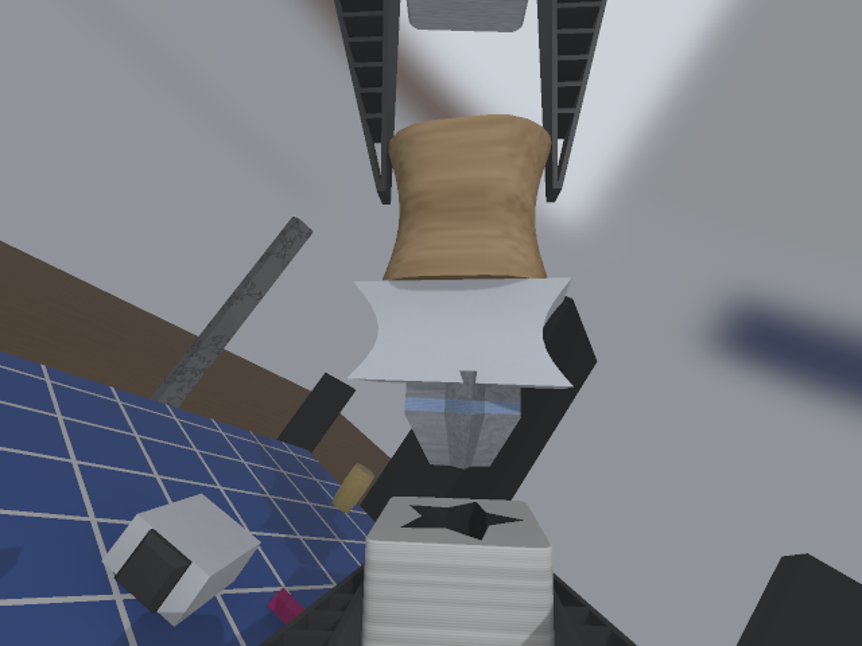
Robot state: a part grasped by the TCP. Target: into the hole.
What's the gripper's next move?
Twist the part 9° counterclockwise, as seen from its tail end. Shift the part 0.6 mm to the near side. Then slide it straight in.
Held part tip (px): (458, 463)
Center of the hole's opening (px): (457, 517)
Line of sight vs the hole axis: 74°
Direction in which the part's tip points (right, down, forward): [-0.04, 0.99, -0.16]
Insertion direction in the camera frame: [-0.02, 0.99, -0.15]
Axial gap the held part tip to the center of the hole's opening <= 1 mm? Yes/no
No
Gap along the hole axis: 13.9 mm
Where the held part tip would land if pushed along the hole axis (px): (458, 516)
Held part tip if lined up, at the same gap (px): (458, 464)
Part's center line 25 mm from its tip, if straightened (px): (459, 372)
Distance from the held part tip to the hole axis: 0.6 mm
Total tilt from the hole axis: 2°
